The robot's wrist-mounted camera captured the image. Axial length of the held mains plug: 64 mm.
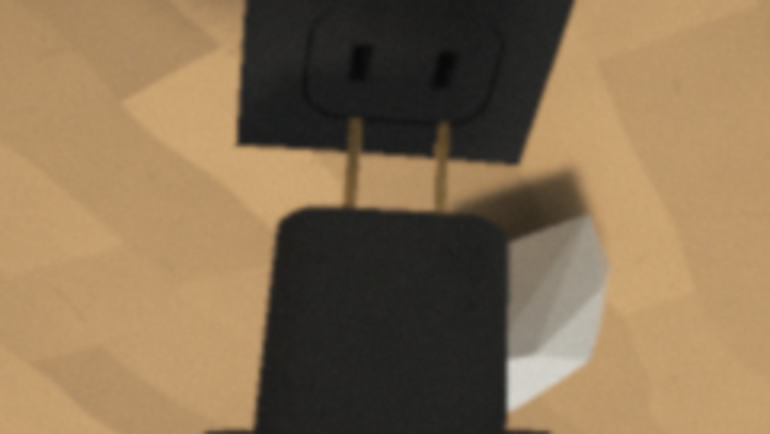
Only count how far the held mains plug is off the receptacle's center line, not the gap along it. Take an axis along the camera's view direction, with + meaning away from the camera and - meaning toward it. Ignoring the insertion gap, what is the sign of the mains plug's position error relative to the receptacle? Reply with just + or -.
+

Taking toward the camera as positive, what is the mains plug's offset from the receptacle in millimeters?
-4 mm

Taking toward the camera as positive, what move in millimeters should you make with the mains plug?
4 mm

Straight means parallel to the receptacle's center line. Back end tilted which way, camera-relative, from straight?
Away from the camera.

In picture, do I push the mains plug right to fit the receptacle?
Yes

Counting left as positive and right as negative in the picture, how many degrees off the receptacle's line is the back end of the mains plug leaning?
6°

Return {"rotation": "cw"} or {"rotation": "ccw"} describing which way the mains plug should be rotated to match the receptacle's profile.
{"rotation": "cw"}

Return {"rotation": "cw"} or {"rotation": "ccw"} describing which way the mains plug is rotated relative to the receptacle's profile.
{"rotation": "ccw"}

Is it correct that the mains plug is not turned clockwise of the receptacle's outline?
Yes
